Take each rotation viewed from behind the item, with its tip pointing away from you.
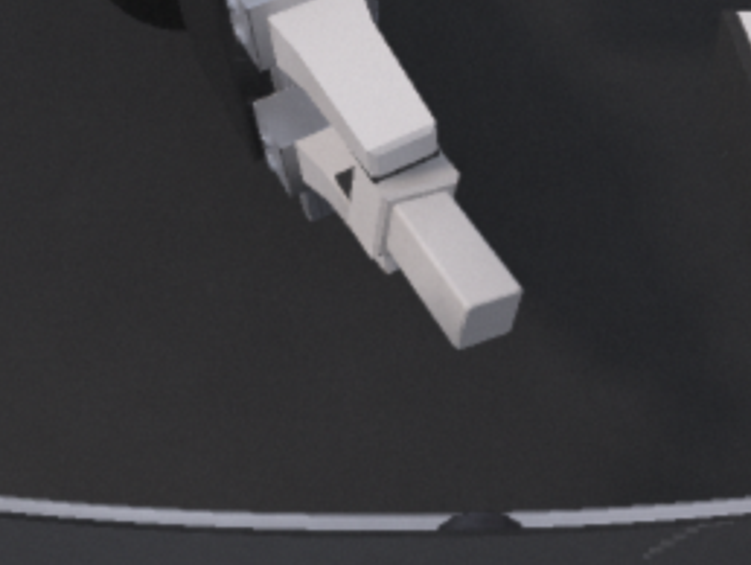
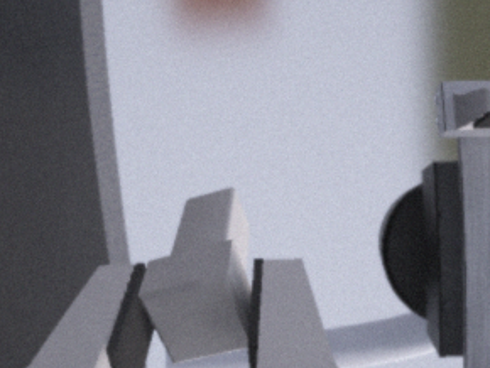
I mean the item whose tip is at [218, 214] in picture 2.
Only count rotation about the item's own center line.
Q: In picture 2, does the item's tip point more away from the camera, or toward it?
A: Away

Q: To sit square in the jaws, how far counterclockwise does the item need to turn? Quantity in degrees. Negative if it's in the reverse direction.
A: -14

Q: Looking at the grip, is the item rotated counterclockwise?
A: Yes
